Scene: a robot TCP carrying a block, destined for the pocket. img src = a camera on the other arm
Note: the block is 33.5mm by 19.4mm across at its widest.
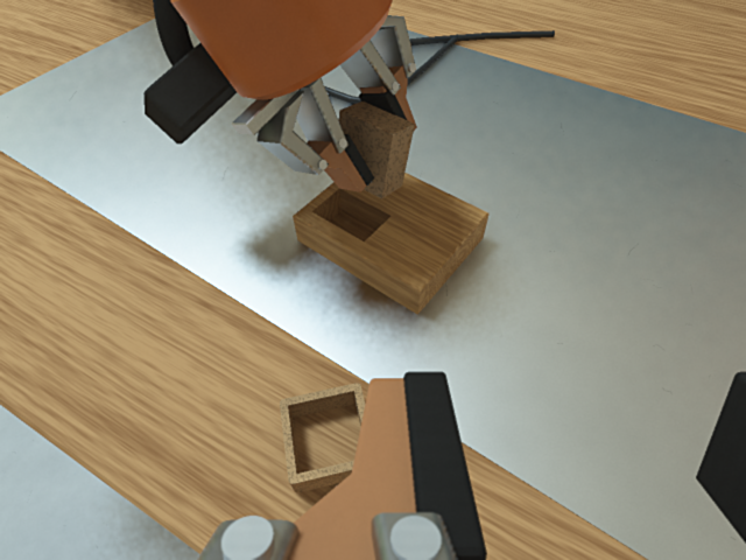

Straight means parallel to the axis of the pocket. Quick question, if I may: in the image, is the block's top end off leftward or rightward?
It is off 9° rightward.
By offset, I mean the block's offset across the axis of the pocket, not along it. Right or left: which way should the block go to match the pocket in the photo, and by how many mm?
Left, 10.5 mm
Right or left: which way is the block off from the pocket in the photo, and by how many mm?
Right, 10.5 mm
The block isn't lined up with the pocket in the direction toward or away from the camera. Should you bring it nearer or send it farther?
Nearer
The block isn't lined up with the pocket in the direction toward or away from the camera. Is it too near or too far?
Too far
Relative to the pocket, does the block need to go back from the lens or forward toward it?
Forward toward the lens, 3.3 mm.
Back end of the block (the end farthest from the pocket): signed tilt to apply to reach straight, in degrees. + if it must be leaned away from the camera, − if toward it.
-10°
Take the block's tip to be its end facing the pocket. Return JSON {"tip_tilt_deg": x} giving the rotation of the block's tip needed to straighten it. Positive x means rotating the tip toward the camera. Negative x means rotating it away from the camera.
{"tip_tilt_deg": -10}
